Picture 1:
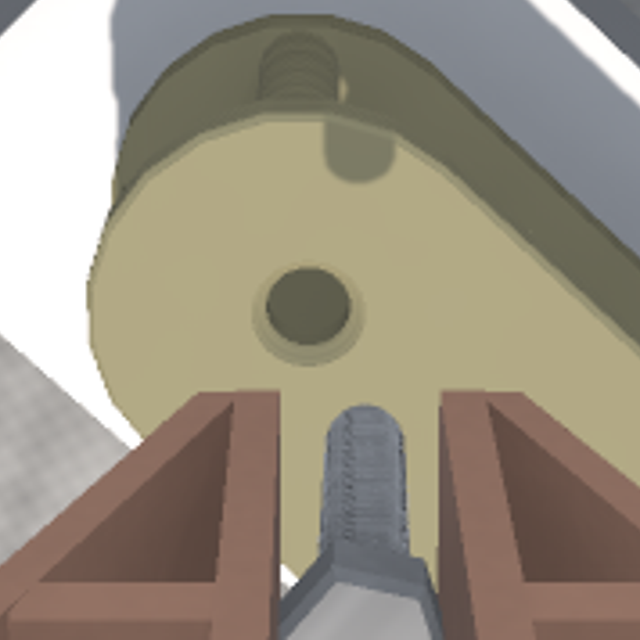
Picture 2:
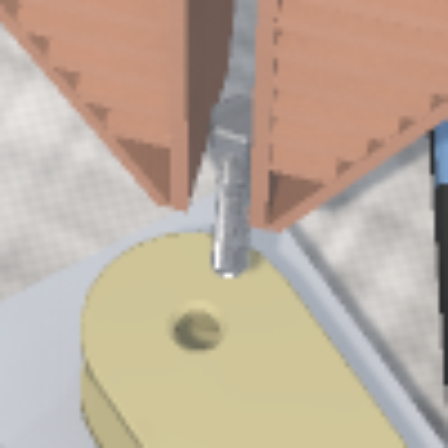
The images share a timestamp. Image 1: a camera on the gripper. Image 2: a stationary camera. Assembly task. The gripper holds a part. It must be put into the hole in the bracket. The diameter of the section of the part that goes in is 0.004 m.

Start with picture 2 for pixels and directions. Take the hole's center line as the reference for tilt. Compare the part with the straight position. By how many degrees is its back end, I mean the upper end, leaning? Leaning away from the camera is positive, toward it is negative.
+13°
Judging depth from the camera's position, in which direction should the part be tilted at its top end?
Toward the camera's position
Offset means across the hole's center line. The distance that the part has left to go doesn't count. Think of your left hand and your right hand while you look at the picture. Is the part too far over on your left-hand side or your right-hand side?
It's too far over on the right-hand side.
